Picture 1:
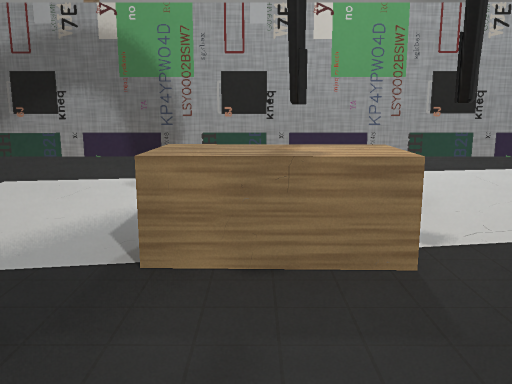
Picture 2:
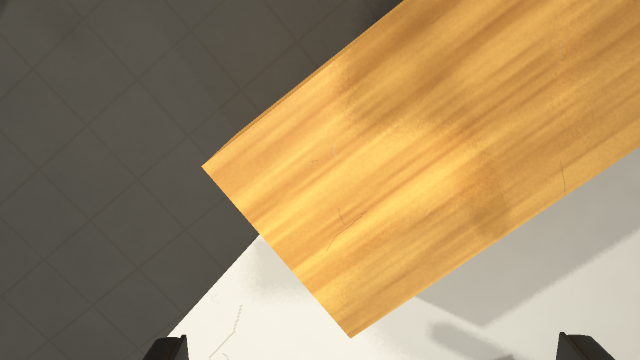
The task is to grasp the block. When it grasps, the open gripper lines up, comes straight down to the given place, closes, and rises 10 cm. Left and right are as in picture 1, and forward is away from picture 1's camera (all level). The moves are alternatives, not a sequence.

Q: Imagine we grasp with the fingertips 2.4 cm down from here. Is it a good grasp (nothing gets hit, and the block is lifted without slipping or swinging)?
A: No

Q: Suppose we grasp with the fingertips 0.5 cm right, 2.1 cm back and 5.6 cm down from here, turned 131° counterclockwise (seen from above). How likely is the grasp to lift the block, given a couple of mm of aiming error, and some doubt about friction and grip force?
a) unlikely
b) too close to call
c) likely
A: c

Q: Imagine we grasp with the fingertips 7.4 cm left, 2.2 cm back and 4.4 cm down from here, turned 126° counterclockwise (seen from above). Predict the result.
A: It's held firmly, and lifts cleanly.

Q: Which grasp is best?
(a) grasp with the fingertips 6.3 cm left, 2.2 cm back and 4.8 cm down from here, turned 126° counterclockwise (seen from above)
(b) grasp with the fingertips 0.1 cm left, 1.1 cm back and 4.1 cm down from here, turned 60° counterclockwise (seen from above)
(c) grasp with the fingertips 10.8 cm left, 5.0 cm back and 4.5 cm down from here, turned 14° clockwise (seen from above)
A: (a)

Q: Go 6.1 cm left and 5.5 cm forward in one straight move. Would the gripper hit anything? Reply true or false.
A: false

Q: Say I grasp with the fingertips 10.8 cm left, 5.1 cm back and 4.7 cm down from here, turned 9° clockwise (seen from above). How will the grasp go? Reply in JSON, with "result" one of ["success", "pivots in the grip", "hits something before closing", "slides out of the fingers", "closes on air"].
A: {"result": "slides out of the fingers"}

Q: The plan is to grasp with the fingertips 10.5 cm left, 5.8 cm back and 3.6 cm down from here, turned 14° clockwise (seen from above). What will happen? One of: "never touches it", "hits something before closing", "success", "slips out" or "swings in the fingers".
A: slips out

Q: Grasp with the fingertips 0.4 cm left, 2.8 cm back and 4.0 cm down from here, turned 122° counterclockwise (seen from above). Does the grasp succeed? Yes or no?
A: Yes

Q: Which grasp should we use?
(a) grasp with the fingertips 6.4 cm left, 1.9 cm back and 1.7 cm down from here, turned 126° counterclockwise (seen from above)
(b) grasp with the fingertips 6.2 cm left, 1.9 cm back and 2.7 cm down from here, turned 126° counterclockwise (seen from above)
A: (b)

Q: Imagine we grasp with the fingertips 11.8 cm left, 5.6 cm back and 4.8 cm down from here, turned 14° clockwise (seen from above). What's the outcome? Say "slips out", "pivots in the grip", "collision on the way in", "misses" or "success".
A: misses

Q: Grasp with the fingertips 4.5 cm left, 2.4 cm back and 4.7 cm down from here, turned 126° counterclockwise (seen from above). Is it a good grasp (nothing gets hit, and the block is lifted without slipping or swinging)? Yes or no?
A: Yes
